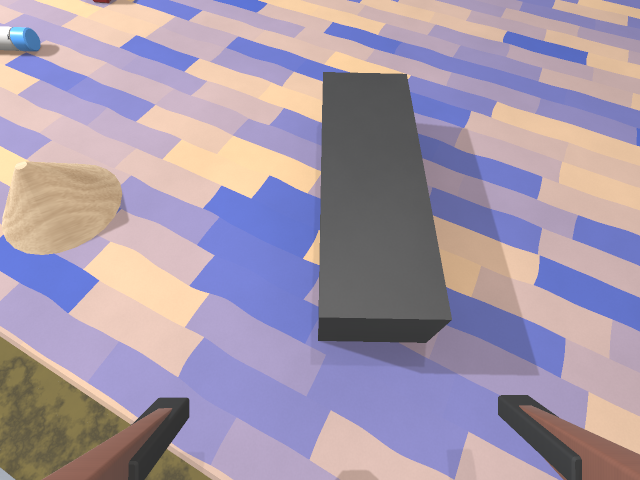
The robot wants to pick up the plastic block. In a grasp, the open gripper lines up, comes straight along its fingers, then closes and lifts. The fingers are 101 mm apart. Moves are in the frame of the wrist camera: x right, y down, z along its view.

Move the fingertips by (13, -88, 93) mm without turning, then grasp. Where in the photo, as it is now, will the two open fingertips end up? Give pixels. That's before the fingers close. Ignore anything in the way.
(270, 183) and (439, 184)

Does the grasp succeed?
Yes.
